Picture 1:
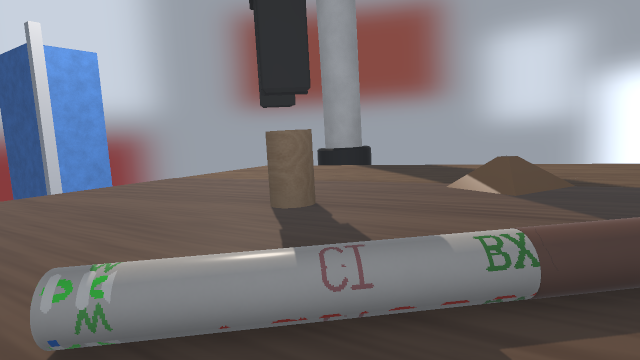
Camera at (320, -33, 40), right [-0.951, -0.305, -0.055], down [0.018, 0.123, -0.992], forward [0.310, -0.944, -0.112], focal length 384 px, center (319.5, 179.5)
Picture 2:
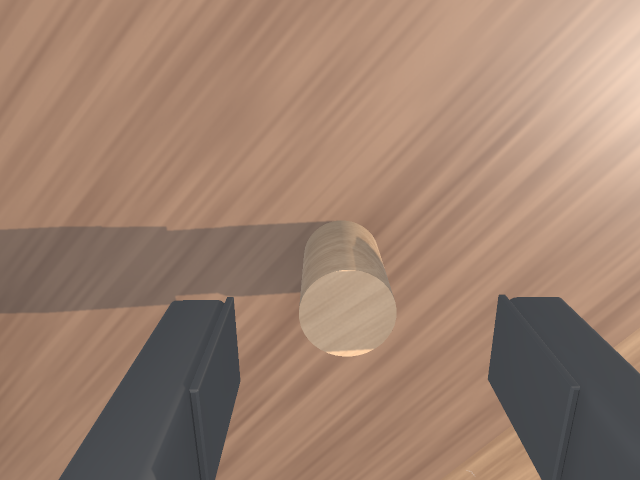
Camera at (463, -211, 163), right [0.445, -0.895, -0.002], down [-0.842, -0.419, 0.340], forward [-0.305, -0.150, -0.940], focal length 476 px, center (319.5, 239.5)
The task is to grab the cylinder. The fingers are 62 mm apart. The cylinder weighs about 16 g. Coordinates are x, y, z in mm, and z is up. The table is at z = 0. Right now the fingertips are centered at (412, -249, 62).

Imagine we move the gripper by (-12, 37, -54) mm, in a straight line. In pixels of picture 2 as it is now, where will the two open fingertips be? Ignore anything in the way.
(151, 242) and (331, 240)

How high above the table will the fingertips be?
8 mm

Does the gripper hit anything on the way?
Yes.
